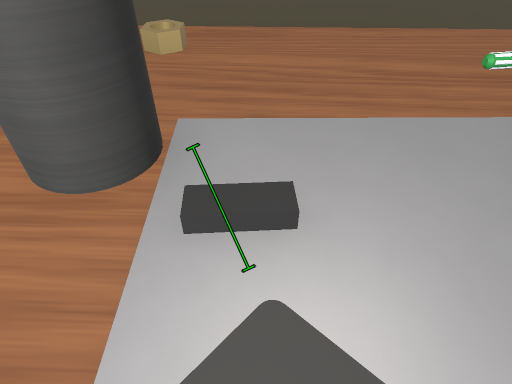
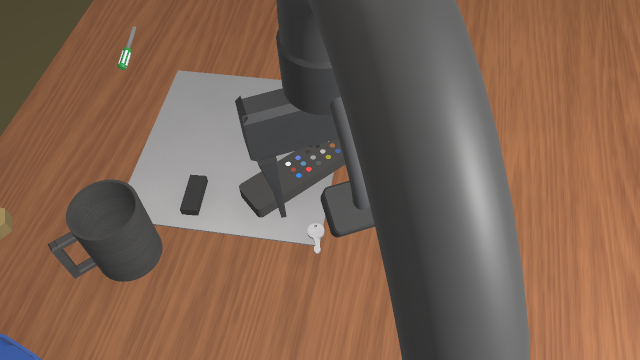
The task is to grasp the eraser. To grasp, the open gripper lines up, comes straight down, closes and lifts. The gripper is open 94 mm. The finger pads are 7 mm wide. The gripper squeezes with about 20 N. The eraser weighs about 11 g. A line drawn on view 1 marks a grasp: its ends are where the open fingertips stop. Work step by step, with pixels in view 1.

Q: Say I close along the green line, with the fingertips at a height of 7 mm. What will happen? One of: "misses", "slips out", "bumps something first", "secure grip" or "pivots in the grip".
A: Open fingertips: [192, 147] and [248, 268]
Way in: clear.
The fingers overlap it by 5 mm from their tips.
Width at the pads: 25 mm
Once gripped, the pads press on it about 20° from head-on.
Weight: about 11 g
Center of mass: [240, 206], 10 mm horizontally from the middle of where it's gripped
The pads can hold that.
Answer: secure grip
